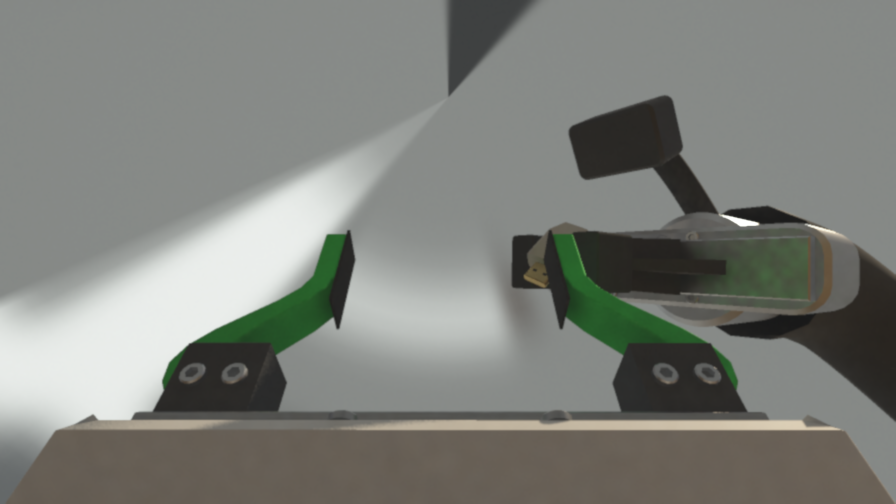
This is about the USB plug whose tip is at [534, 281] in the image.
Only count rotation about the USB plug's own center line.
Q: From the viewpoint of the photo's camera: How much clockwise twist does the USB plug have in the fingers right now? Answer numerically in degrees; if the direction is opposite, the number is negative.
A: 25
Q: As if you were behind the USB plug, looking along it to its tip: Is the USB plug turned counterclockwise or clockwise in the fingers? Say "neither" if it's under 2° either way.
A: counterclockwise
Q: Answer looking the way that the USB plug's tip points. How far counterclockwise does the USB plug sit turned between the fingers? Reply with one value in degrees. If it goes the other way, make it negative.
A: 25
